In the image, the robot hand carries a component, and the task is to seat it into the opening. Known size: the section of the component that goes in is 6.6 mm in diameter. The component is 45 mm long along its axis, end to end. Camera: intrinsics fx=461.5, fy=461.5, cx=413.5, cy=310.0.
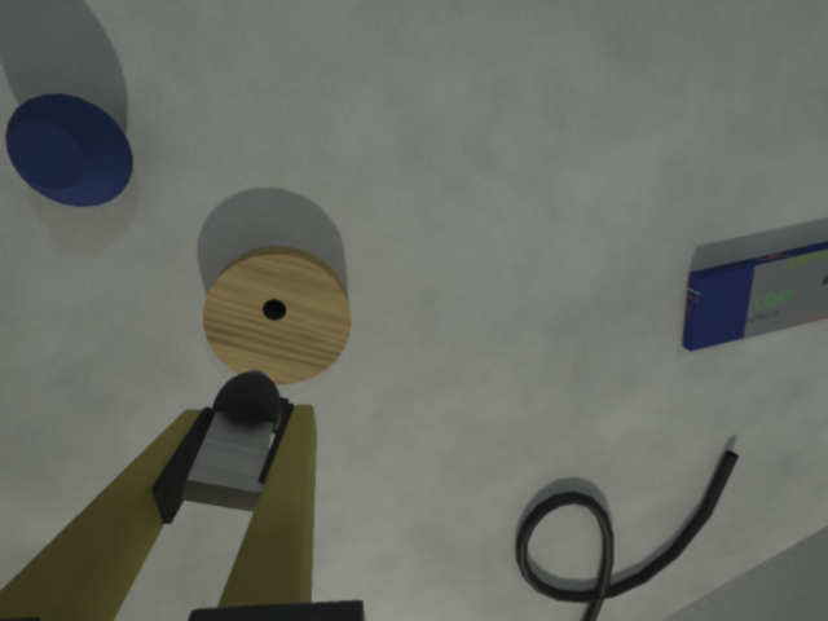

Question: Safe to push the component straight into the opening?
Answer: No. Swing the component's tail end 10.4° away from the camera, pivoting on its tip. Move the component 4 mm away from the camera. Then push it straight in.

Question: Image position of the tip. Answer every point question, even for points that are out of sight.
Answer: [255, 380]

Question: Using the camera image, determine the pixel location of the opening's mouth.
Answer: [274, 309]

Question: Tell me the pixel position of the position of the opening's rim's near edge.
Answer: [276, 300]

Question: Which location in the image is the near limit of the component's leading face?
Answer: [258, 370]

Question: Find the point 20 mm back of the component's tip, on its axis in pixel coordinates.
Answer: [244, 418]

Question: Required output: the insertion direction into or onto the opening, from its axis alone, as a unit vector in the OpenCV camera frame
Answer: [-0.18, -0.39, 0.90]

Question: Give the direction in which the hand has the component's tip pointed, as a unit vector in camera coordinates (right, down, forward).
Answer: [-0.22, -0.22, 0.95]

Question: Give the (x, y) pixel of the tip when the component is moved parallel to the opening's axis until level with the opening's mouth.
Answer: [275, 300]
